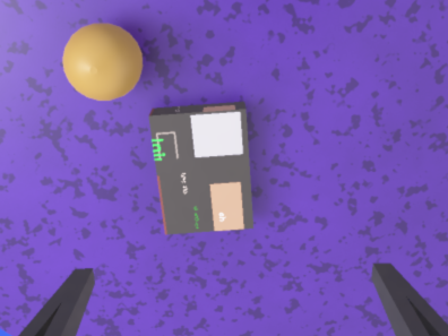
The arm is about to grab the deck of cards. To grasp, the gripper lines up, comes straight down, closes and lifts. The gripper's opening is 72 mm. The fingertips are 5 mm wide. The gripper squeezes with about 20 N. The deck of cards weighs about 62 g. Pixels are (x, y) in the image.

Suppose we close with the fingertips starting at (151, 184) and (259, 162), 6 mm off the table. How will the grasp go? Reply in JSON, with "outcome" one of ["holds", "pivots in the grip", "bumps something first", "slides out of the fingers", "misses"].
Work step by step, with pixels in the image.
Way in: clear.
The fingers overlap it by 10 mm from their tips.
Width at the pads: 58 mm
Once gripped, the pads press on it about 10° from head-on.
Weight: about 62 g
Center of mass: (204, 169), 4 mm horizontally from the middle of where it's gripped
The pads can hold that.
Answer: {"outcome": "holds"}
